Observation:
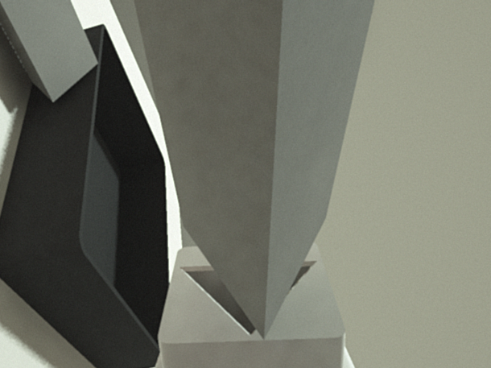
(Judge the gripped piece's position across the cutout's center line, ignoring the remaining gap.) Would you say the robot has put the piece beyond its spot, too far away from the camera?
No
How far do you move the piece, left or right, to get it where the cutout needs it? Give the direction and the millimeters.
2.4 mm left
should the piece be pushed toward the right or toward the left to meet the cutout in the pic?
toward the left
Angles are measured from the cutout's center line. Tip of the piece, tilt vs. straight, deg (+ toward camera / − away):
-33°
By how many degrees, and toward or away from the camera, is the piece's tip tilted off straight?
33 degrees, away from the camera.
